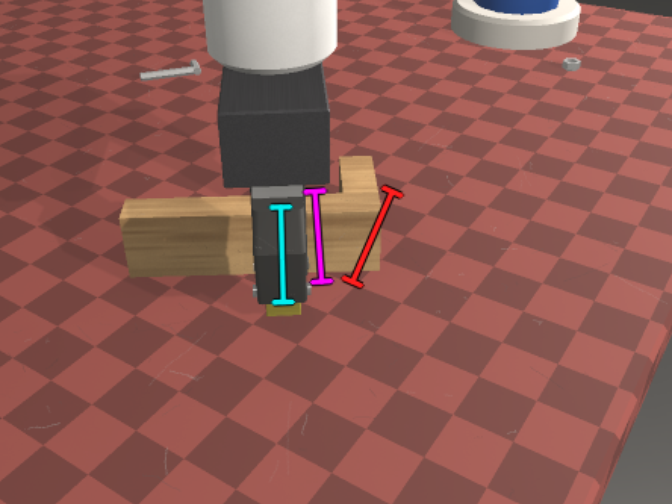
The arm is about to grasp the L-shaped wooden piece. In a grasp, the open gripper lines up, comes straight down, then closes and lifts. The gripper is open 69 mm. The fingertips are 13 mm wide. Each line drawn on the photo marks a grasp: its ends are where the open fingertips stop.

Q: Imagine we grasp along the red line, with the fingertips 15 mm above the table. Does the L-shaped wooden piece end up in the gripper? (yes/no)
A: no
